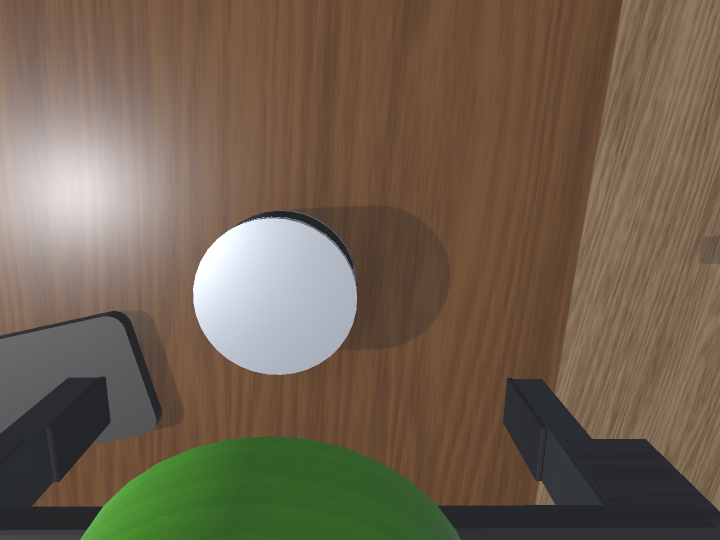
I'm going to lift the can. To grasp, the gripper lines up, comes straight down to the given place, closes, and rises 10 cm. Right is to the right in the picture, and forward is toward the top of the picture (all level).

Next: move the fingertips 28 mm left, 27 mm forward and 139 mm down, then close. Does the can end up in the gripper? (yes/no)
no
